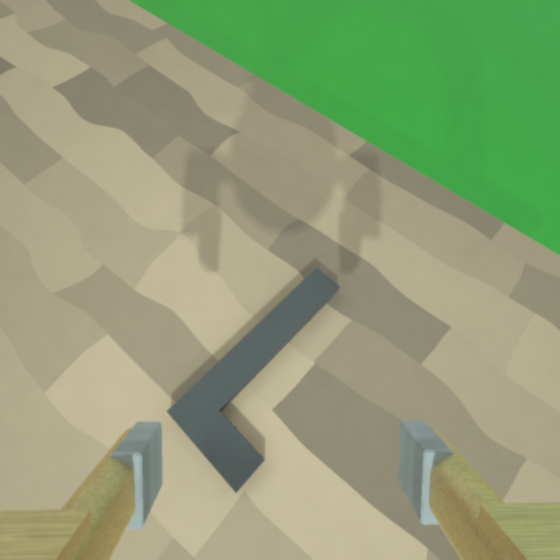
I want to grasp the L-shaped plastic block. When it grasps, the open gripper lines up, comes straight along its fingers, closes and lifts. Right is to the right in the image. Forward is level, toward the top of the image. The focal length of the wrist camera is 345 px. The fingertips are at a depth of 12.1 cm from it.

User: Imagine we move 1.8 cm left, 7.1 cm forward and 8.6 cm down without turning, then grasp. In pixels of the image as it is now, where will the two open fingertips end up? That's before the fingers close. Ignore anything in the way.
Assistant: (187, 330) and (312, 330)

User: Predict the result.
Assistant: The fingers miss it, and close on air.

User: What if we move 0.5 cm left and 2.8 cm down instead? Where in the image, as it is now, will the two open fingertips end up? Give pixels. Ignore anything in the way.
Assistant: (167, 452) and (363, 450)

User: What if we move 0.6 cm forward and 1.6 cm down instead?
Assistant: (176, 435) and (382, 433)

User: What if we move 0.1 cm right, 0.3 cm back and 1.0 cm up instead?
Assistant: (154, 465) and (412, 463)
